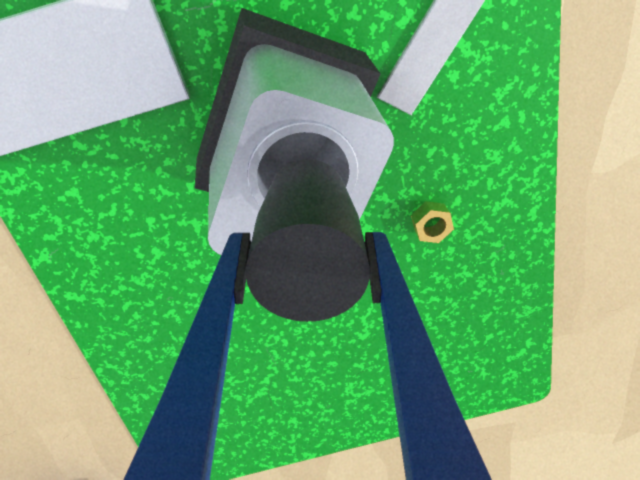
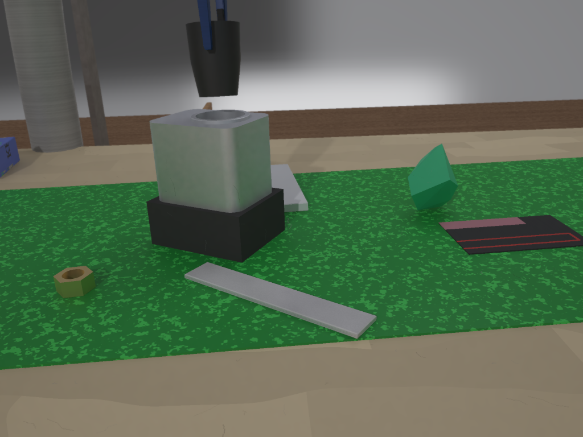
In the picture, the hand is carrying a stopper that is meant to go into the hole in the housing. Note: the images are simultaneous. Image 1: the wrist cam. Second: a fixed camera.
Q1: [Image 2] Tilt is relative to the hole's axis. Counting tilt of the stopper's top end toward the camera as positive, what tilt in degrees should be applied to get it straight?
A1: 7°

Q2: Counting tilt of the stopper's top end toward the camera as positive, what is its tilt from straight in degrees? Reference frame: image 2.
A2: -7°
